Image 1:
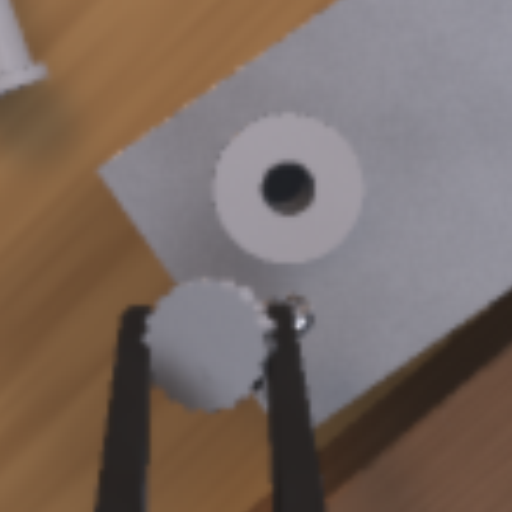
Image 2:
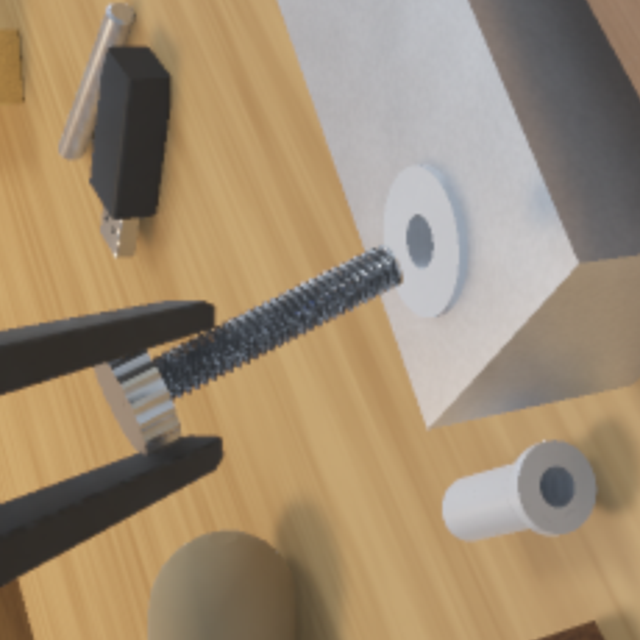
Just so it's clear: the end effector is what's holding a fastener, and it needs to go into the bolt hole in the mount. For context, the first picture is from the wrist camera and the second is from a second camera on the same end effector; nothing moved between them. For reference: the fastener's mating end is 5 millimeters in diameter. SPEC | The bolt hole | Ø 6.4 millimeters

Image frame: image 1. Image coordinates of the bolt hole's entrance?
(288, 188)
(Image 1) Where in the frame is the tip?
(293, 316)
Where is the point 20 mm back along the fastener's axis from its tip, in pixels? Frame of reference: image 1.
(237, 334)
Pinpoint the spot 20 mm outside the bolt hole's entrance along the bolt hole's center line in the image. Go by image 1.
(299, 203)
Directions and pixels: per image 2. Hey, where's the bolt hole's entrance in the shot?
(419, 241)
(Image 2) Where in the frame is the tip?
(392, 264)
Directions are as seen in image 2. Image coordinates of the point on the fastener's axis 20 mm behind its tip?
(216, 352)
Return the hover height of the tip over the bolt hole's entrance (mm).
10.7
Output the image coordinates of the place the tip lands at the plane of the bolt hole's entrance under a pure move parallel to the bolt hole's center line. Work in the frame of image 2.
(479, 252)
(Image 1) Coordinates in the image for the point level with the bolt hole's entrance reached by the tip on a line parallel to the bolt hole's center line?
(287, 301)
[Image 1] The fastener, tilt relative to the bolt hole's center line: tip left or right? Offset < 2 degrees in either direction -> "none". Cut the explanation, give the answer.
Right
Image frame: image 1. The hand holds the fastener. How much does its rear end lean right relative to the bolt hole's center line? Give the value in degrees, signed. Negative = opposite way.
-19
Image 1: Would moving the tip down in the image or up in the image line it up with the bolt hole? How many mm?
13.3 mm up
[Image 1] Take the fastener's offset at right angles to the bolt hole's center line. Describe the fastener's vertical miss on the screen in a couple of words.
Too far down
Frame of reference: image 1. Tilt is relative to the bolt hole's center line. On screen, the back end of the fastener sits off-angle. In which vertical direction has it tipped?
Up
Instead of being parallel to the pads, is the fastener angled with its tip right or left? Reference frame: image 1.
Right
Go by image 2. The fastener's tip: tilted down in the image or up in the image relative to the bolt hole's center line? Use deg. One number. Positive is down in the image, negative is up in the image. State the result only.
-18
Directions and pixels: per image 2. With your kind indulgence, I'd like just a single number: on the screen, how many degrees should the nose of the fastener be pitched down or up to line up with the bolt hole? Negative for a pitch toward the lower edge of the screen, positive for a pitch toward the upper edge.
-18°
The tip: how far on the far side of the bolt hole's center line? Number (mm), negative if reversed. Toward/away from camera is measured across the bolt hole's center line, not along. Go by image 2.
-13.1
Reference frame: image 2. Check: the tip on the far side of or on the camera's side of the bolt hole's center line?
Camera's side
